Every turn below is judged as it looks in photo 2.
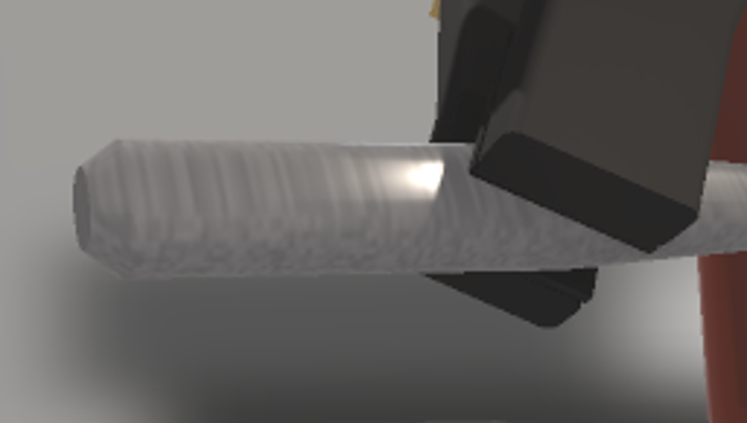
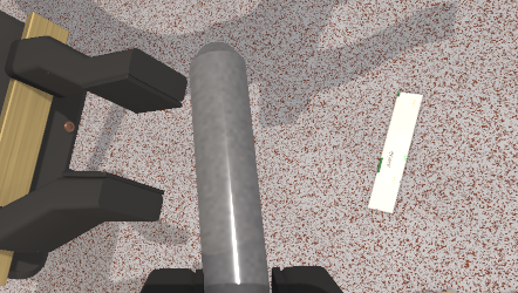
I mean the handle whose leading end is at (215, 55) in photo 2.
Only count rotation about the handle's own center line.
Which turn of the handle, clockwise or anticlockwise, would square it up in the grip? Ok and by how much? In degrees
2° anticlockwise
